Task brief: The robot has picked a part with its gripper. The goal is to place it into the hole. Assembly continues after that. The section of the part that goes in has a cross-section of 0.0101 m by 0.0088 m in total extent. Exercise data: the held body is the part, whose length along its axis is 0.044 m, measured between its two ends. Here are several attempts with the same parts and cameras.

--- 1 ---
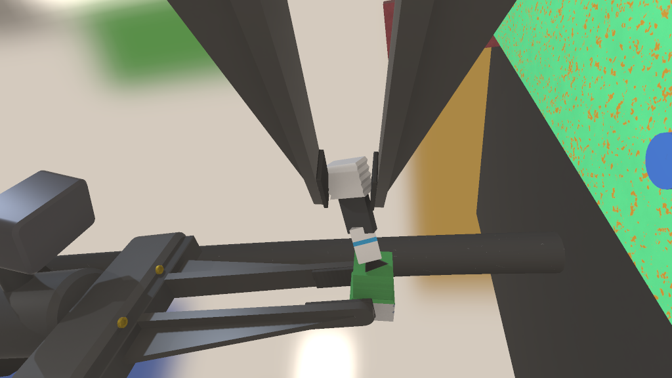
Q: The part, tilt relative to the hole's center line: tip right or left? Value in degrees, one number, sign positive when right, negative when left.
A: 15

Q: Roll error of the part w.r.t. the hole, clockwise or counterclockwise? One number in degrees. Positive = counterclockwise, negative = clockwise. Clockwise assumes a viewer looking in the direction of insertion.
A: -21

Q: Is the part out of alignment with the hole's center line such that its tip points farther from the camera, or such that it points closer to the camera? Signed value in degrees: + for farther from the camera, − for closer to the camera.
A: -15

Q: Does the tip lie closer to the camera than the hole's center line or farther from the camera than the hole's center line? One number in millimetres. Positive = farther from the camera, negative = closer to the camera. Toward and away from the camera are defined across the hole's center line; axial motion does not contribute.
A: -1.0

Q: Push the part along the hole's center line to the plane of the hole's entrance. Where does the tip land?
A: x=369, y=264

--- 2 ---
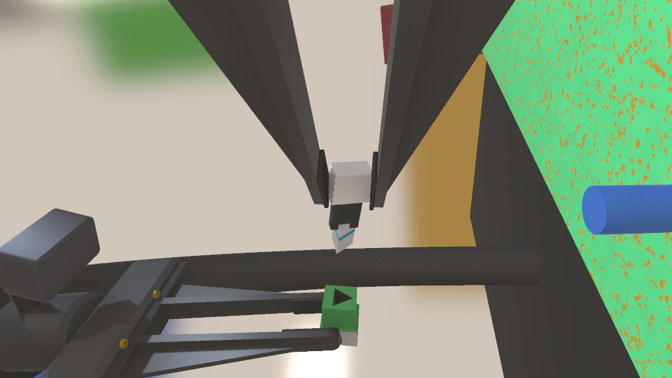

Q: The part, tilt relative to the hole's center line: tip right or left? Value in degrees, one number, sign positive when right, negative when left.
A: -6

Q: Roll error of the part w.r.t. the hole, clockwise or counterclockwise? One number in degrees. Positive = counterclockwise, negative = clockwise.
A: 19

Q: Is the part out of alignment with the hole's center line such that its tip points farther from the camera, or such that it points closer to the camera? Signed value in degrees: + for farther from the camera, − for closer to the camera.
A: 6

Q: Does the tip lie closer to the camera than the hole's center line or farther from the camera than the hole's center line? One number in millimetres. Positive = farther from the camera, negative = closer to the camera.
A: 0.1

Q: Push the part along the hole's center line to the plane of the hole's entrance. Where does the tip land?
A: x=340, y=297

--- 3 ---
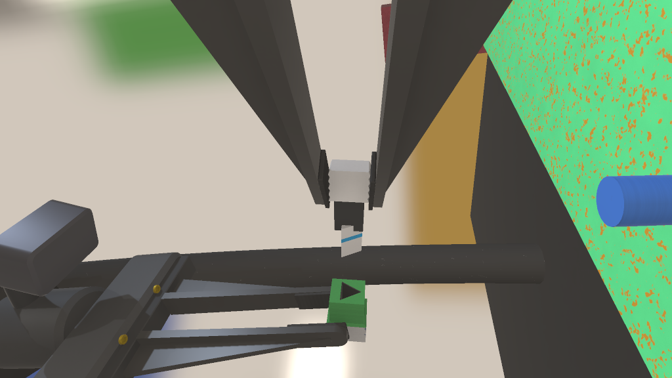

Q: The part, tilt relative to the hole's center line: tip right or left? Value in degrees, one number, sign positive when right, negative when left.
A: 0

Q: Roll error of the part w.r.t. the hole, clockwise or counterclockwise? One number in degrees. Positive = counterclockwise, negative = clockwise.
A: 0

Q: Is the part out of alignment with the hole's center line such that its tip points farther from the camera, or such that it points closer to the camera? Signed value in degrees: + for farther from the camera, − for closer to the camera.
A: 0

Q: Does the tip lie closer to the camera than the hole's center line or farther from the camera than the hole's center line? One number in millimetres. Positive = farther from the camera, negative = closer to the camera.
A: 0.0

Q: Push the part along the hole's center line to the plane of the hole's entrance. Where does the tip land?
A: x=347, y=291

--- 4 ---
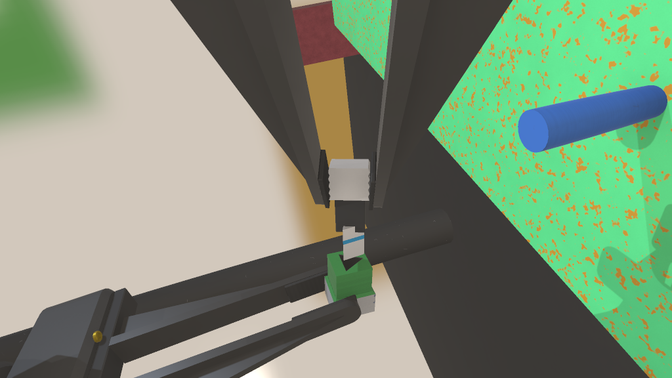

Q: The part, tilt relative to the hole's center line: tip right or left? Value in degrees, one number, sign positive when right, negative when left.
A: 1

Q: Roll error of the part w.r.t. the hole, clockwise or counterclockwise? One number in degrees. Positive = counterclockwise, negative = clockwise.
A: -22

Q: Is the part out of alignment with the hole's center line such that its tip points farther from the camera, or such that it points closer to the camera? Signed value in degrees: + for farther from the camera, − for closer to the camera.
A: -3

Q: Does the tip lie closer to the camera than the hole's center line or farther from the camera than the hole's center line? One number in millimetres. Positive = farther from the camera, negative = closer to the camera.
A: -1.4

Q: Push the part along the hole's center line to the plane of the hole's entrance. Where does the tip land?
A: x=350, y=263

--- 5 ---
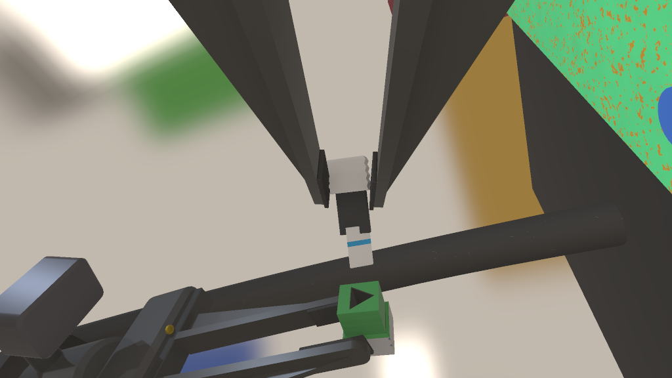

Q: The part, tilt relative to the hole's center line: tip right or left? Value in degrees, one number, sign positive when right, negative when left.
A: -12

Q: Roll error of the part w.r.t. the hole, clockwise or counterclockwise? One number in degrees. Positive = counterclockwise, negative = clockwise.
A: -1

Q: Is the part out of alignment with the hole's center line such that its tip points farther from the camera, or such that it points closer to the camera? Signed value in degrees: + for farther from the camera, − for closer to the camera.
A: -31

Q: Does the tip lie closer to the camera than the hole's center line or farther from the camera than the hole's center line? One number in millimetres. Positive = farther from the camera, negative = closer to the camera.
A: 5.1

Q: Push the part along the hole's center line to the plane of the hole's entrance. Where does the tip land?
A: x=365, y=284

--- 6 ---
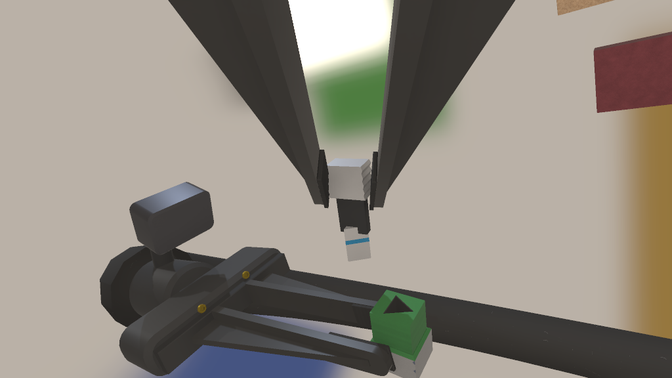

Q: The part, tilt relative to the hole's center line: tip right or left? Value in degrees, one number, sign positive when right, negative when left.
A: -1

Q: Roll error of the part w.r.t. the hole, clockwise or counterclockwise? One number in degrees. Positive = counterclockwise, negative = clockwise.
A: 8

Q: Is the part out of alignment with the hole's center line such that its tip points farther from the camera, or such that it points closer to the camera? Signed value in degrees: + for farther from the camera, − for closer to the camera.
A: 1

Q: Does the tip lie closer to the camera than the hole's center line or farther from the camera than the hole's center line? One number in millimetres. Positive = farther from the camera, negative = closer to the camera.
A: 20.7

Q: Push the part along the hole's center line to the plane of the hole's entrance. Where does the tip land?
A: x=361, y=278

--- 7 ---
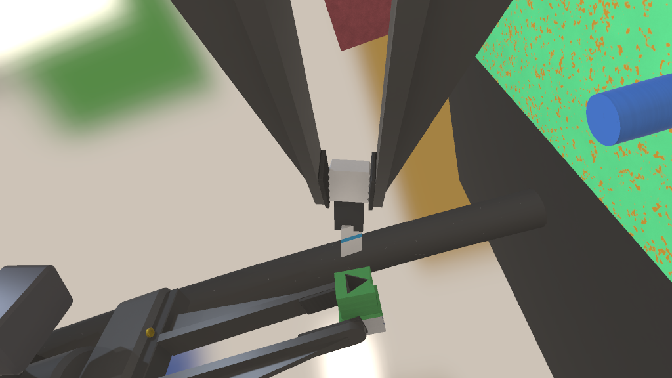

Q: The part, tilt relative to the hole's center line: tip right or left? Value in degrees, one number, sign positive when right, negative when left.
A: -11

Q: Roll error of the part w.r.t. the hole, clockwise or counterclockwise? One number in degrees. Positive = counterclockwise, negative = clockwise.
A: -9

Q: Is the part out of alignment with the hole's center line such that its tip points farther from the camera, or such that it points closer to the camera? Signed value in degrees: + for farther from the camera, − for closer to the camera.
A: 0

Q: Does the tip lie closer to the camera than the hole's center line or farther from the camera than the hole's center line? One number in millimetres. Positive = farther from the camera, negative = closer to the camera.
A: 9.4

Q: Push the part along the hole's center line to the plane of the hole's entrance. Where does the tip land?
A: x=352, y=266

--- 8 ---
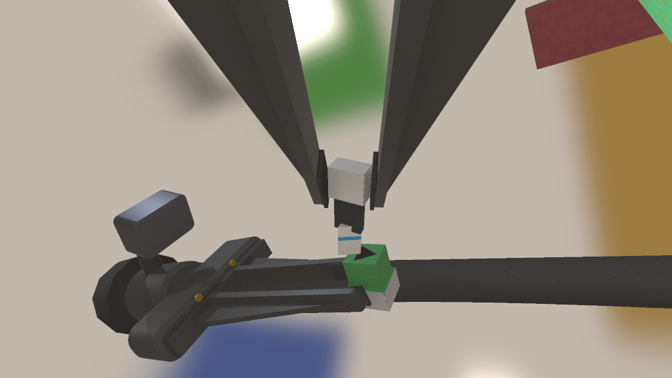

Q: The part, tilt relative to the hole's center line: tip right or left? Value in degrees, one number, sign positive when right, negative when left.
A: -14

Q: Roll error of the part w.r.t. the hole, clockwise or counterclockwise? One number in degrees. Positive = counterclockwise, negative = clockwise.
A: -1

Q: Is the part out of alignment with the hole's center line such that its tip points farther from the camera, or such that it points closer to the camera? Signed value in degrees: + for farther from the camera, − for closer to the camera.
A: 10

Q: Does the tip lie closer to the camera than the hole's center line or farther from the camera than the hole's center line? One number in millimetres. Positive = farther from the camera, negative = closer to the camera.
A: -6.5

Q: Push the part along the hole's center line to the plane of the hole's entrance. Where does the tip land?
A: x=353, y=265
